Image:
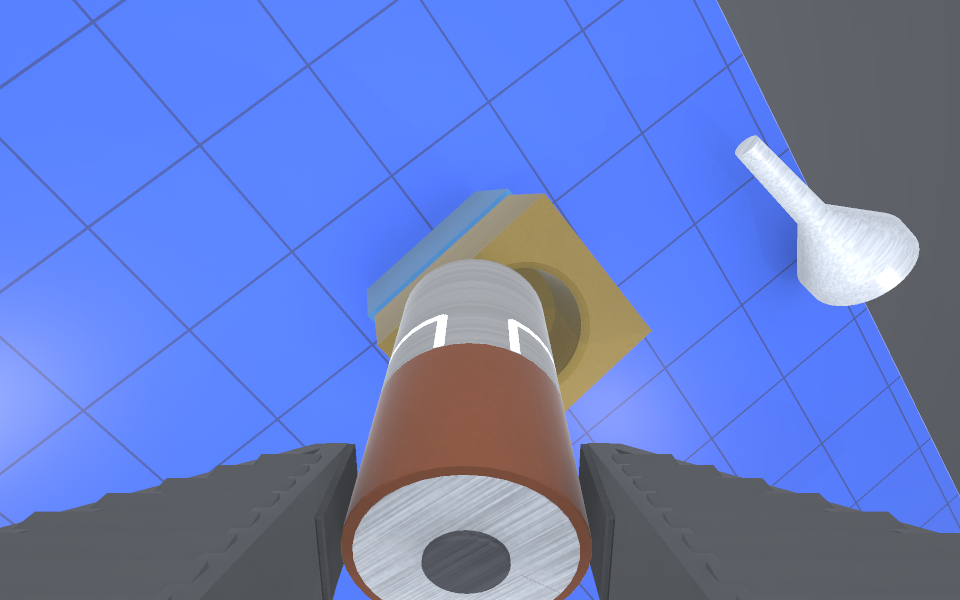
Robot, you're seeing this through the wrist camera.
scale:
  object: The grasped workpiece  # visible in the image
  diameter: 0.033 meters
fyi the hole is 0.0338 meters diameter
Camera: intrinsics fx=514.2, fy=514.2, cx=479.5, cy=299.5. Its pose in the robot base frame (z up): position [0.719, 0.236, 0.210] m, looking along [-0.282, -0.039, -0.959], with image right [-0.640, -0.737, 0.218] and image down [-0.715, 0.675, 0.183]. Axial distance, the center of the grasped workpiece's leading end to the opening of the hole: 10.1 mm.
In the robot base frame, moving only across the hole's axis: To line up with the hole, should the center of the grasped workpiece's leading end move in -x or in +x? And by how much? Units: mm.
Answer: -x, 14.6 mm

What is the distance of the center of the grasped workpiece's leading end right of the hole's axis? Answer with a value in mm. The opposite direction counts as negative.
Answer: -15.6

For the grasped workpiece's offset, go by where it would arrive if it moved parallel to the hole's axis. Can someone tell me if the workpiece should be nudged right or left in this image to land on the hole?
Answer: It should be nudged right.

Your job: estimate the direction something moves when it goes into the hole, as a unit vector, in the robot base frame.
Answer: [0.00, 0.00, -1.00]

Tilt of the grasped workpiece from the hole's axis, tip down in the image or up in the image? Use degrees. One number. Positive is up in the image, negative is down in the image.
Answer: 17

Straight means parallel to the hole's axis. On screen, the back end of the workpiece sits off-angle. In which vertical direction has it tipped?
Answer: Down

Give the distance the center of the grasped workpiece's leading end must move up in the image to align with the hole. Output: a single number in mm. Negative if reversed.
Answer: -5.7

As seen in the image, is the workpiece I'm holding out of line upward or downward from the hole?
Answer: upward

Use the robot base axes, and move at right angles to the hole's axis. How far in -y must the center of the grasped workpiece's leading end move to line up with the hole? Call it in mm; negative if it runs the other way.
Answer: 8.0

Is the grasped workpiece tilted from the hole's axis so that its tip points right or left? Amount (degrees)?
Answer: Right, 12°

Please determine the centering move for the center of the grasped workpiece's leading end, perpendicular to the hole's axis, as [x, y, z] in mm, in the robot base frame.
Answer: [-14.6, -8.0, 0.0]
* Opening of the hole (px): x=524, y=332
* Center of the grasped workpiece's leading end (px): x=473, y=322
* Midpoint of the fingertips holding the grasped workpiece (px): x=468, y=479
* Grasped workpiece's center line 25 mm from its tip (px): x=471, y=388
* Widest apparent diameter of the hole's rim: 128 px
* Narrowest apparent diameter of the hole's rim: 118 px
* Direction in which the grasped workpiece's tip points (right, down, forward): [0.01, -0.47, 0.88]
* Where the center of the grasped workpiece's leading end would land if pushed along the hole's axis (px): x=465, y=313
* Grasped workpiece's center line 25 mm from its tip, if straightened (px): x=501, y=352
